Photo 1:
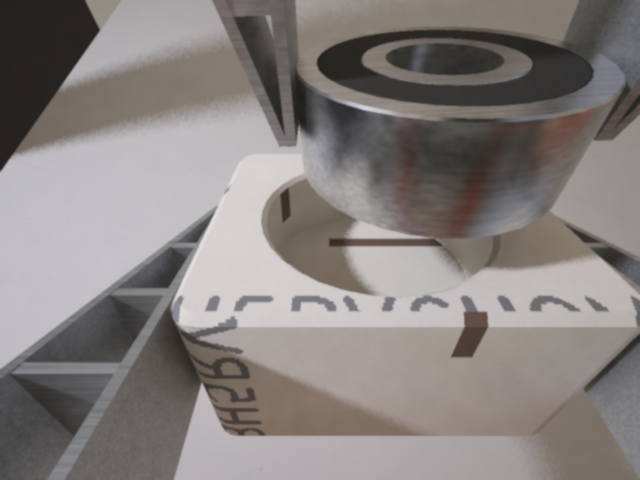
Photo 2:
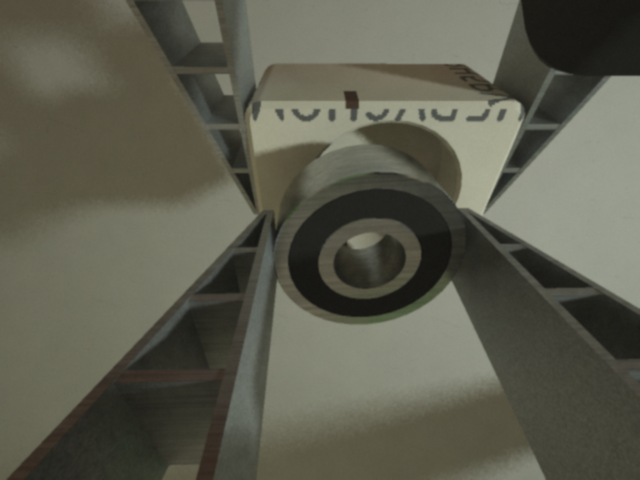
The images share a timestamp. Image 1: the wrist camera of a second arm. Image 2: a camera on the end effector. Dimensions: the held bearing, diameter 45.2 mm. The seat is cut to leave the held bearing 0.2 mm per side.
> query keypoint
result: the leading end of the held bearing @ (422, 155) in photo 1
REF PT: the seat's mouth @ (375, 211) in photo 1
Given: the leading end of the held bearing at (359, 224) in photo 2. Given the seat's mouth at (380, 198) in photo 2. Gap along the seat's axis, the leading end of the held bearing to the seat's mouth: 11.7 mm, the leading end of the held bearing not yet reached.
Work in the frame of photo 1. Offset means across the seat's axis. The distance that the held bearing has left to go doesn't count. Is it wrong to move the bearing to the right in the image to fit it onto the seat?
Yes

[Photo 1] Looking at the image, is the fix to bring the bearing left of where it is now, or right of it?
The fix is to bring it left.

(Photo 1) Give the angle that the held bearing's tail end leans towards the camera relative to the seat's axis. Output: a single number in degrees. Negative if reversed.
6

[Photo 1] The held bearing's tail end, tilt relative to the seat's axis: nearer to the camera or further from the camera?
nearer

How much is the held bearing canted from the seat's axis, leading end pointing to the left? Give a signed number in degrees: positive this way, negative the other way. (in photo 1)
-1

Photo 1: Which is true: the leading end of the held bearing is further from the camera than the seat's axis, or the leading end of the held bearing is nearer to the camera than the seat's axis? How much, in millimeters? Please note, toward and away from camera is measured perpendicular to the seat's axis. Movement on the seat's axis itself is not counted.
further, 2.9 mm
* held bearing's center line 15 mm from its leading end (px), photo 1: (440, 68)
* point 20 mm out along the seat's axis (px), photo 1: (388, 111)
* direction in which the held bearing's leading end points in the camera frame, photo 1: [0.04, 0.72, 0.69]
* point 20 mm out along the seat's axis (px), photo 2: (392, 241)
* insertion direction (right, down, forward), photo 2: [-0.01, -0.66, 0.75]
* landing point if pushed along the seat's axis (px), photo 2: (355, 200)
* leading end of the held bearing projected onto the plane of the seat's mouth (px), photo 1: (411, 208)
